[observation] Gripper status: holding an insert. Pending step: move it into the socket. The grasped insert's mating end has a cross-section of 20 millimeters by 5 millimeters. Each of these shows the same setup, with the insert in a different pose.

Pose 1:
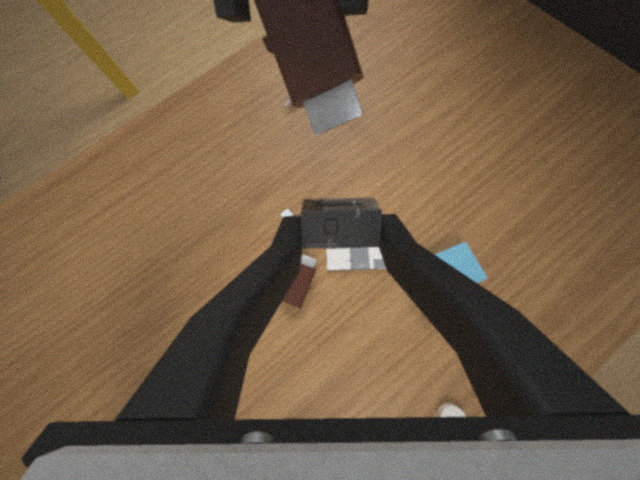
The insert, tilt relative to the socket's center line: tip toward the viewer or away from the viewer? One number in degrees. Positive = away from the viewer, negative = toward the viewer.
-9
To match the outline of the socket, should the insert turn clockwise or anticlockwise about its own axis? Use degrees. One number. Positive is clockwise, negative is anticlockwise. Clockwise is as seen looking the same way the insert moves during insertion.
-15

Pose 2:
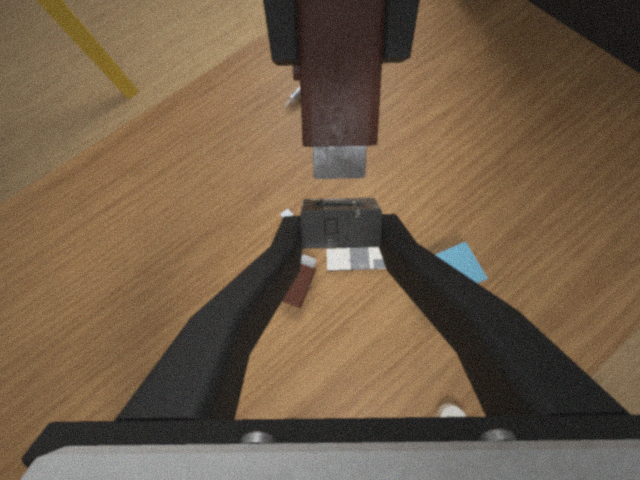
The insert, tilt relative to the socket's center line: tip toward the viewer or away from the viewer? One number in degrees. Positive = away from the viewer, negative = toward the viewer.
0
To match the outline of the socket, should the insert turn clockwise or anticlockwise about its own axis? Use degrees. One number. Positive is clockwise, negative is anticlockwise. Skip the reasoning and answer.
0

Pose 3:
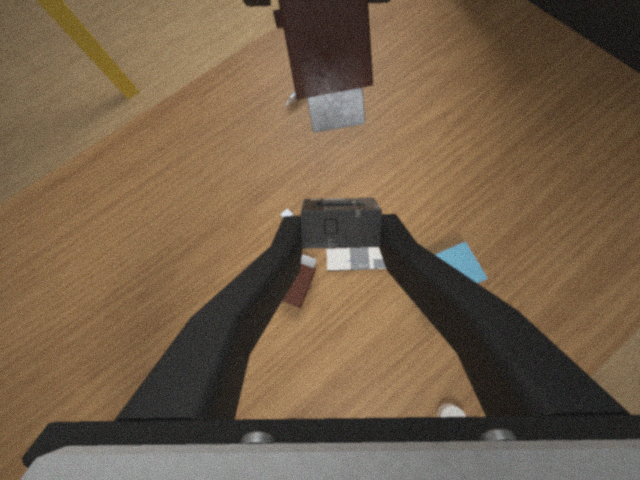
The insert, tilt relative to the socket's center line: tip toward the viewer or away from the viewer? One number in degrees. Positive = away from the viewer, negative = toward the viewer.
+7
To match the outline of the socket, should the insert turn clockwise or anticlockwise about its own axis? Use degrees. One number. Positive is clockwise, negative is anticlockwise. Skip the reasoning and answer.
0

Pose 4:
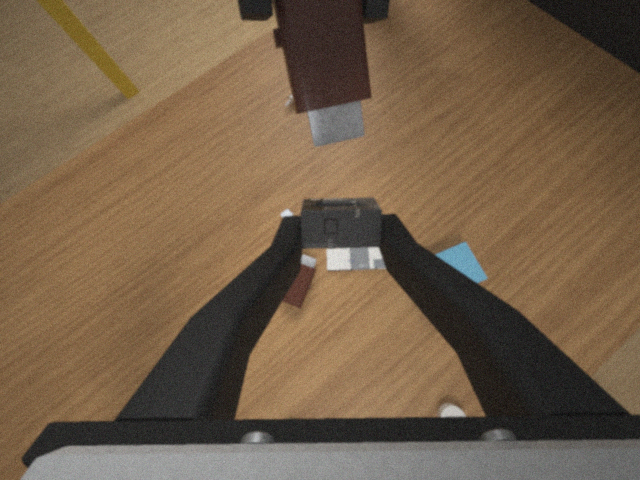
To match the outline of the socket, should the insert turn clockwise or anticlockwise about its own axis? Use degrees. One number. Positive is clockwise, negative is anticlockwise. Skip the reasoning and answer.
+10

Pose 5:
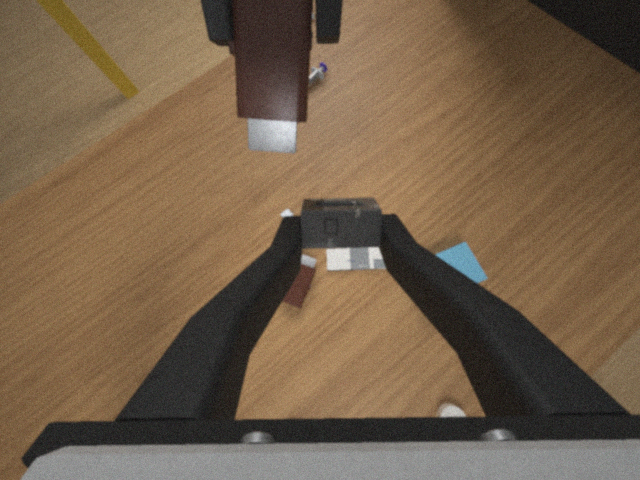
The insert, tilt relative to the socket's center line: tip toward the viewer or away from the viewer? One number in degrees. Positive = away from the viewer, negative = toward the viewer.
+1
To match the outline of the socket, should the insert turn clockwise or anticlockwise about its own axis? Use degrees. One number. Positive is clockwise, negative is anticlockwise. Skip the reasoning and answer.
0
